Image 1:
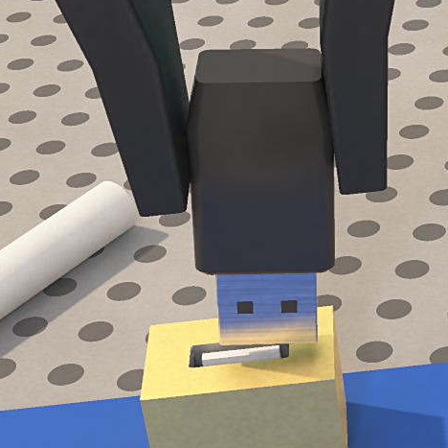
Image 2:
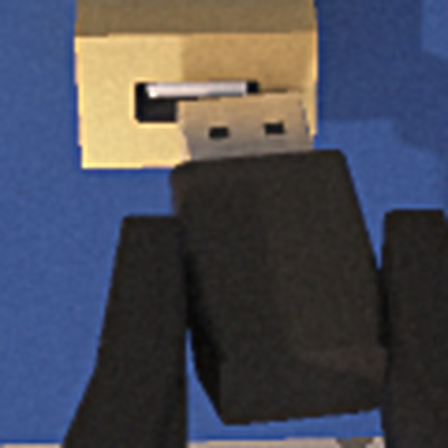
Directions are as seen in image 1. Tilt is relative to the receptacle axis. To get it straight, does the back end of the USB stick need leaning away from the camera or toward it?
Away from the camera

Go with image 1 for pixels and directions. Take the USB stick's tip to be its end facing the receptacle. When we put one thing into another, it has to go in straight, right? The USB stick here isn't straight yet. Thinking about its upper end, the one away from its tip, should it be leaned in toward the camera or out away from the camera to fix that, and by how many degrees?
Out away from the camera, 2.7 degrees.

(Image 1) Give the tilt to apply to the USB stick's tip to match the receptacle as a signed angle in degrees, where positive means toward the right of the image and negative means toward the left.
+5.8°

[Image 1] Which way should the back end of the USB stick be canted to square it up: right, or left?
It should be canted left.

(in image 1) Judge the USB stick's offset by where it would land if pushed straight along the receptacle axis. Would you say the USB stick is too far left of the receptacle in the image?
No

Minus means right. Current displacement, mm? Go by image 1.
-3.9 mm

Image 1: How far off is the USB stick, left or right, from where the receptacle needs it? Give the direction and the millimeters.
3.9 mm right
